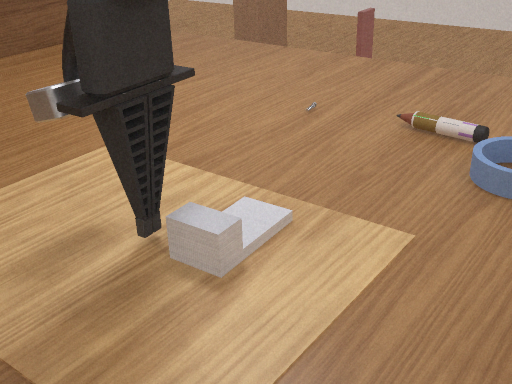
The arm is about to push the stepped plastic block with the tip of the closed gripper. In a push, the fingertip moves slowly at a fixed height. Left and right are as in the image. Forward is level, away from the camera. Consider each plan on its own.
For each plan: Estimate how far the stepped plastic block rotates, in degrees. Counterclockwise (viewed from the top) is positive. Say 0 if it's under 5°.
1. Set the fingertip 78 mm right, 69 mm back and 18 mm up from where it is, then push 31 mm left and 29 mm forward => -16
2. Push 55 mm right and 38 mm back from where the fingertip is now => 34
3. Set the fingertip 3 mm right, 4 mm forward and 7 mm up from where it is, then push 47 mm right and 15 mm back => 0
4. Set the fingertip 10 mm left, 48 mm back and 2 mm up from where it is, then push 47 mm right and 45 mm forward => 0
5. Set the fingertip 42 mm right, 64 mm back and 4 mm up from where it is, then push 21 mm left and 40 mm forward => -15
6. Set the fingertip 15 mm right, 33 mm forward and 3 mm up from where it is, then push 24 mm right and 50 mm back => 18
